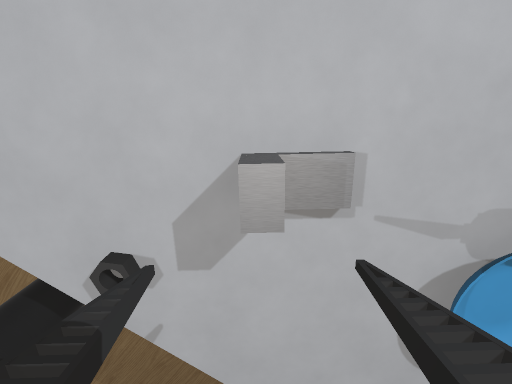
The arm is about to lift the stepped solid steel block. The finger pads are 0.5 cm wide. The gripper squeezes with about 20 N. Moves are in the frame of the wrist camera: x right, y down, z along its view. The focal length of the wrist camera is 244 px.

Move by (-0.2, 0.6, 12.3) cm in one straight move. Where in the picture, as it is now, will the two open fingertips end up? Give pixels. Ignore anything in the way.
(205, 235) and (302, 233)

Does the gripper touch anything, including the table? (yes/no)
no
